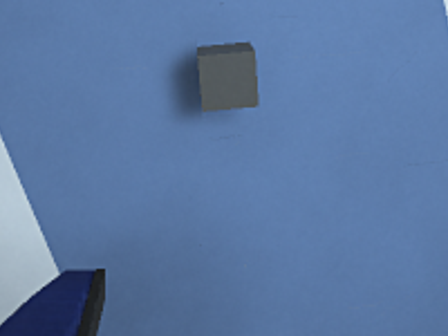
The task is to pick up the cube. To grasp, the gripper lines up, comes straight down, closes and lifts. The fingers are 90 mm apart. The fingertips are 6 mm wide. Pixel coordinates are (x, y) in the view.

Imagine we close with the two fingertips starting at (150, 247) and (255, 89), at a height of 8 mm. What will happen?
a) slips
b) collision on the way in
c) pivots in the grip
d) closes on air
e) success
b
